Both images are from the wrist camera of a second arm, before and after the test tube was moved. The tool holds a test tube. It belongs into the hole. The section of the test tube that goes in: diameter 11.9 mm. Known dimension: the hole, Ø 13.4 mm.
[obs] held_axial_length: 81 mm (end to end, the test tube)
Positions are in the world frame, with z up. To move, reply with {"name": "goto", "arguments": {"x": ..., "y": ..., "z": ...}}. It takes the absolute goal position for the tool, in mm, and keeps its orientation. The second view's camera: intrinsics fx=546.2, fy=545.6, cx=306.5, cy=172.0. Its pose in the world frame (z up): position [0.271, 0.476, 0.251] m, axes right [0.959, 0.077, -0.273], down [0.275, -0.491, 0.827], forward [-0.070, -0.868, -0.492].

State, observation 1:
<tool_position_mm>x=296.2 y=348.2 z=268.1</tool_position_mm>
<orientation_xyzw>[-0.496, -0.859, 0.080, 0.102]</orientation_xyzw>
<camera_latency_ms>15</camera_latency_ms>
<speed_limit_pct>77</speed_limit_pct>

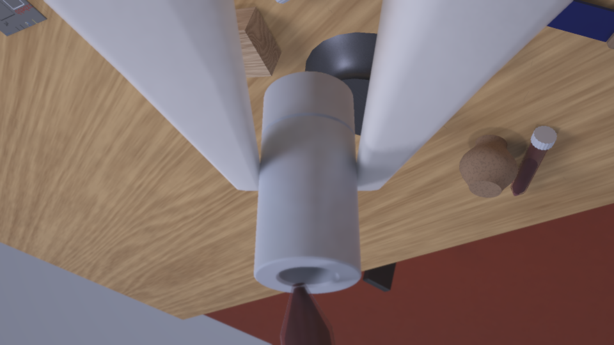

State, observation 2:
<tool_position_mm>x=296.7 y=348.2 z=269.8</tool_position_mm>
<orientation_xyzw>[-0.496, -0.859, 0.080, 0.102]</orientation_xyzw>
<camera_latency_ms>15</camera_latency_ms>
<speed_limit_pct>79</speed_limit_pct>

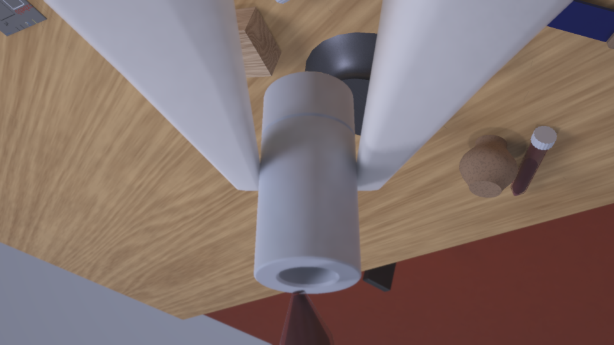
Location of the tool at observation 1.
x=296.2 y=348.2 z=268.1
